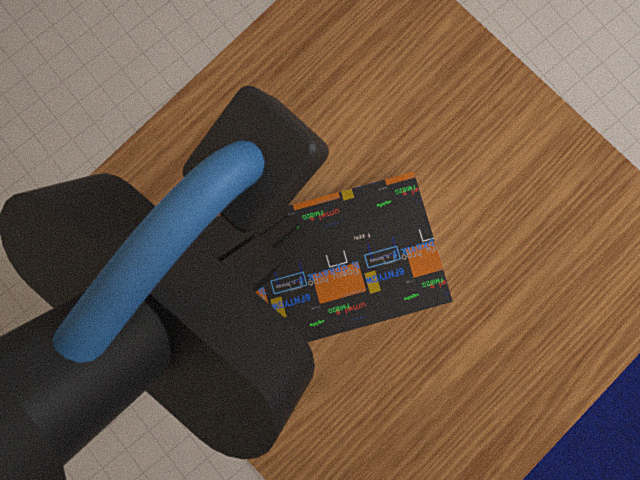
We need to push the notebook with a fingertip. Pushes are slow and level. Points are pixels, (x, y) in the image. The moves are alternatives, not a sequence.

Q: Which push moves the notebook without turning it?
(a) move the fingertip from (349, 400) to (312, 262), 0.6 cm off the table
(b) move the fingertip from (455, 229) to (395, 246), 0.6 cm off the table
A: (b)

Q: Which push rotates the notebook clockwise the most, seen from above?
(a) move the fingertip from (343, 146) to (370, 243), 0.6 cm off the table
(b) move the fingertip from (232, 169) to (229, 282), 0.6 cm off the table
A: (a)

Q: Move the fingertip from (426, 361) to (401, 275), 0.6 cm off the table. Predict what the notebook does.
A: It slides, and turns counterclockwise by about 20° (seen from above).

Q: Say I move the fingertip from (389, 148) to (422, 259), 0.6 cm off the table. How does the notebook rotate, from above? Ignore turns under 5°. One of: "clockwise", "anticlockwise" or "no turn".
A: clockwise

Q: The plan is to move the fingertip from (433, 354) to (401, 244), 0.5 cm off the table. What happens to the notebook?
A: It slides, and turns counterclockwise by about 30° (seen from above).

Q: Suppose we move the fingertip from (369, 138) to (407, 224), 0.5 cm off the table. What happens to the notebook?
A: It slides, and turns clockwise by about 25° (seen from above).

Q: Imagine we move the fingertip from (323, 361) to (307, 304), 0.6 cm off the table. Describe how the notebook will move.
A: It slides, and turns clockwise by about 15° (seen from above).

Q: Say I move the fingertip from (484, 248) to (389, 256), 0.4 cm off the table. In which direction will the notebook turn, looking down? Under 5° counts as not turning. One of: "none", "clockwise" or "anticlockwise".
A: none

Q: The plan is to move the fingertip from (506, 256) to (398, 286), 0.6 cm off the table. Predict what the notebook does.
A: It slides, and turns clockwise by about 10° (seen from above).
